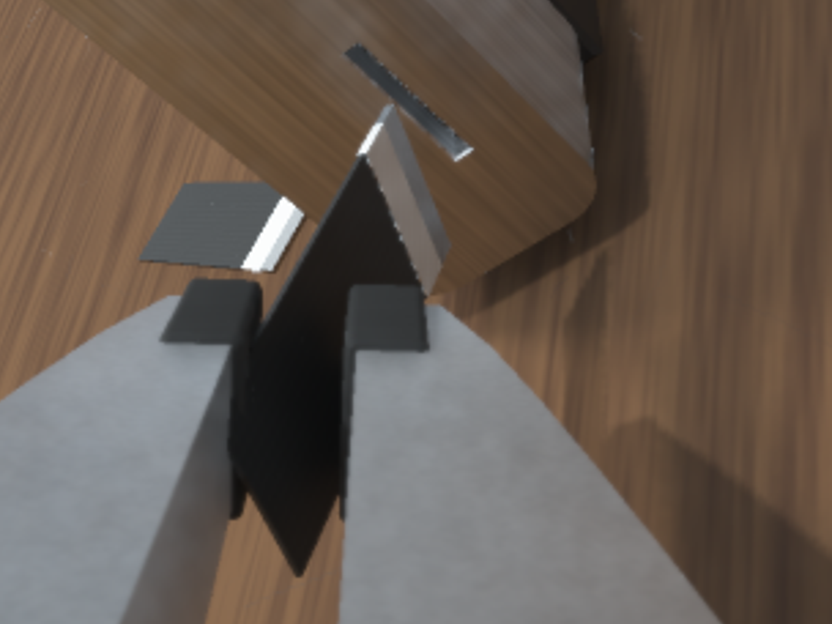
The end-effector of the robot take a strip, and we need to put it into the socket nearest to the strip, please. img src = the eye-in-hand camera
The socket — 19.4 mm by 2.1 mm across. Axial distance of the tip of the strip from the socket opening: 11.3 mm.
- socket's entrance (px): [409, 104]
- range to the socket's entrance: 16.0 cm
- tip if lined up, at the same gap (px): [408, 168]
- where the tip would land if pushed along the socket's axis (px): [419, 113]
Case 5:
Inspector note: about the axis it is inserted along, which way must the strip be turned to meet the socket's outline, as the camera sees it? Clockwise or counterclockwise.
counterclockwise
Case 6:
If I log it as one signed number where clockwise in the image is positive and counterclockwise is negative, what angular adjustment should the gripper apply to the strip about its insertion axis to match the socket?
-19°
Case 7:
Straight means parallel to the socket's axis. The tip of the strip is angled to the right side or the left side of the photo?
It is angled to the right side.
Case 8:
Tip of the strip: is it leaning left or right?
Right.
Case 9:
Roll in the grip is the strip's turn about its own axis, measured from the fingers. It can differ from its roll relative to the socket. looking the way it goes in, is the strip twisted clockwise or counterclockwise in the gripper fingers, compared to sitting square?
counterclockwise
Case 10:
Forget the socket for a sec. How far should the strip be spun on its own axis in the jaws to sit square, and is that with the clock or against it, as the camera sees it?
24 degrees with the clock
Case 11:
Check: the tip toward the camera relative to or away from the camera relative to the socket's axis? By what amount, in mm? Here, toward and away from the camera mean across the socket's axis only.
1.3 mm away
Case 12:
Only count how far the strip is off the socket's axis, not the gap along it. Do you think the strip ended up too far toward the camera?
No
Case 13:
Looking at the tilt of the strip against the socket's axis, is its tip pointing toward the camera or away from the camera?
away
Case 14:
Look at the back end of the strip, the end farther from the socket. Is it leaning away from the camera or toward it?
Toward it
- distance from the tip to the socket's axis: 1.8 mm
